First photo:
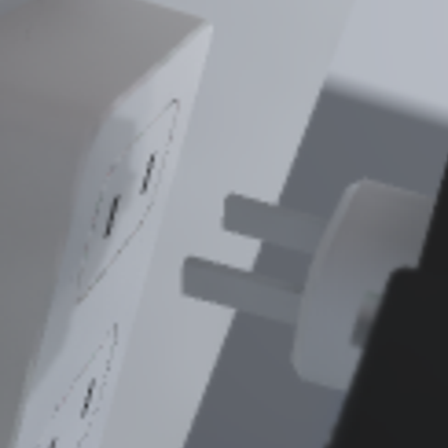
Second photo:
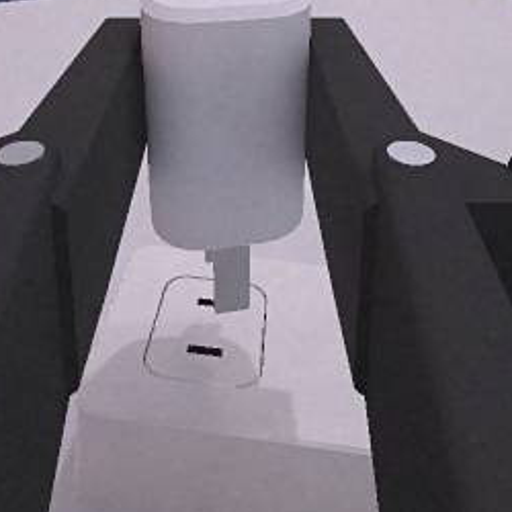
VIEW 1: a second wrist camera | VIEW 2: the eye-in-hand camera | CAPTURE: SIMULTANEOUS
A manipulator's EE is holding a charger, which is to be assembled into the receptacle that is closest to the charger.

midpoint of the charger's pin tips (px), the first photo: (204, 241)
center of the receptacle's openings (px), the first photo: (130, 194)
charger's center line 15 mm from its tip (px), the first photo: (308, 269)
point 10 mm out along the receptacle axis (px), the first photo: (202, 214)
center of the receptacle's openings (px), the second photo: (209, 325)
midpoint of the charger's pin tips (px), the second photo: (225, 283)
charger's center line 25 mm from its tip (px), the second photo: (224, 172)
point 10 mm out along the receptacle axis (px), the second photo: (212, 282)
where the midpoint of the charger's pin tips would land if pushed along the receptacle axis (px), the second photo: (222, 335)
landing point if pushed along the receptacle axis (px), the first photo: (120, 218)

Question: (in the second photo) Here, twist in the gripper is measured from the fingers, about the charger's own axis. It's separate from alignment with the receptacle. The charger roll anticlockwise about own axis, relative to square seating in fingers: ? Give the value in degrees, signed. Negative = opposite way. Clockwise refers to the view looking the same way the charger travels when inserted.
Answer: 10

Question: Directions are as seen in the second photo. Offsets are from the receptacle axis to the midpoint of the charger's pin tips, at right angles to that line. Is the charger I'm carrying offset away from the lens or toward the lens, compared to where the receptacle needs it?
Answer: It's offset toward the lens.

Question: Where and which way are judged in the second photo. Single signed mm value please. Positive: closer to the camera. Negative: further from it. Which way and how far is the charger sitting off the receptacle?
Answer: 2

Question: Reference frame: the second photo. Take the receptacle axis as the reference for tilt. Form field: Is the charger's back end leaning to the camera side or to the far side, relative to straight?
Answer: The back end leans 6° to the camera side.

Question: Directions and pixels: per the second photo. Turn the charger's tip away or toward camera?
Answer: toward

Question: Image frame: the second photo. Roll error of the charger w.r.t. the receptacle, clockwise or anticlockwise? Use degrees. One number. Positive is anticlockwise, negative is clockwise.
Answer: 16
